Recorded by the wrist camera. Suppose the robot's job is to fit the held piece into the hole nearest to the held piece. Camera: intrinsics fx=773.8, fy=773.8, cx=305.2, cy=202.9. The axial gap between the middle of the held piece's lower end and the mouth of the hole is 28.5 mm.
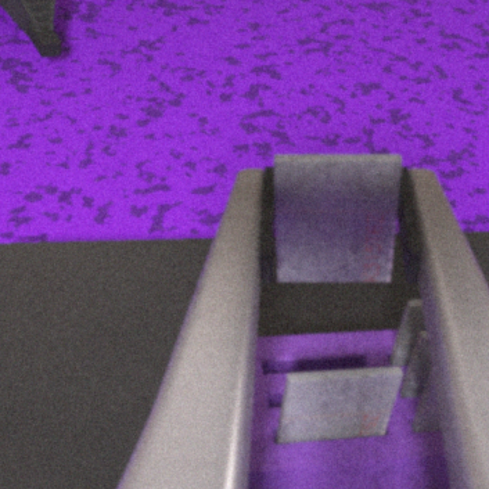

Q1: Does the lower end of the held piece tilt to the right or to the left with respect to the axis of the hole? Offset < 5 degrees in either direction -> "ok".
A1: right

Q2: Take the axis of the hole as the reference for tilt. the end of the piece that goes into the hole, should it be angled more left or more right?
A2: left

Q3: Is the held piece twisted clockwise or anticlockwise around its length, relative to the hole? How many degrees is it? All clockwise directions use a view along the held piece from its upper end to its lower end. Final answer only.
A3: clockwise, 11 degrees

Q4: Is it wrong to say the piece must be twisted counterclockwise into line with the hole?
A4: No

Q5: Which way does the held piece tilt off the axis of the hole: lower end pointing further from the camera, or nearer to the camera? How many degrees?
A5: further, 2 degrees

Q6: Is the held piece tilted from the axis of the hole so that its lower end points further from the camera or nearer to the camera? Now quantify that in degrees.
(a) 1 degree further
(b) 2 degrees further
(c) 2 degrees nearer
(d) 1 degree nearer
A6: b

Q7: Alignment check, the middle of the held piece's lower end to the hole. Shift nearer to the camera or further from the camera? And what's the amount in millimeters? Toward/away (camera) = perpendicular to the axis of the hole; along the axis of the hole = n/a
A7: further, 0.6 mm

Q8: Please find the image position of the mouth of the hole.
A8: (315, 363)

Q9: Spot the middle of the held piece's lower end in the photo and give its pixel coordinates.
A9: (333, 278)

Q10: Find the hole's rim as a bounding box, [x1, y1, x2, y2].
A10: [260, 354, 368, 373]

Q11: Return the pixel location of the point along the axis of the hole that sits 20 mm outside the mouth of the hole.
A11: (327, 304)

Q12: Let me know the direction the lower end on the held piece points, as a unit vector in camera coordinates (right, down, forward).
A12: [0.00, 0.78, 0.63]

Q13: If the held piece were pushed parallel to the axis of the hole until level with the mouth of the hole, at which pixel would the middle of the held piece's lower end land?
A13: (315, 365)
